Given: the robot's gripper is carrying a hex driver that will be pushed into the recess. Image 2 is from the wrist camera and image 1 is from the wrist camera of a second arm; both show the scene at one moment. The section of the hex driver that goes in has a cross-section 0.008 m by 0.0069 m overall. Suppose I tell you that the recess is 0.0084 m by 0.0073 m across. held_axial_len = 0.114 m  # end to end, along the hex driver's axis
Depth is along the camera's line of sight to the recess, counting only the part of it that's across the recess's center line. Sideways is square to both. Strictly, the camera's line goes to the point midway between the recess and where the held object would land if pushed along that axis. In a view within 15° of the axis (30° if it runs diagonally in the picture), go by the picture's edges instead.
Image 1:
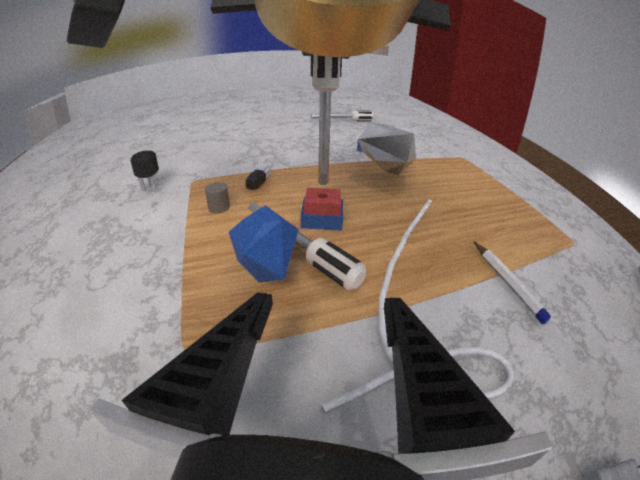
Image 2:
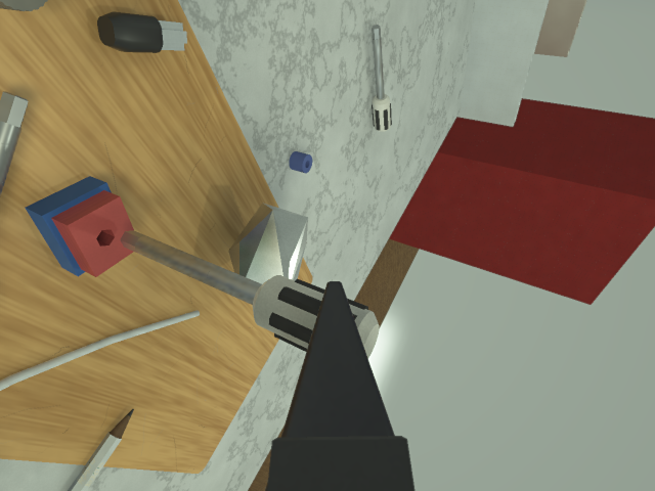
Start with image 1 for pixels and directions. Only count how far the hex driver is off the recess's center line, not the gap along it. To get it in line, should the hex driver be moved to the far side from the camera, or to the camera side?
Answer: To the camera side, 4 mm.
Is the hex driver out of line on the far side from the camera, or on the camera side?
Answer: On the far side from the camera, 4 mm.
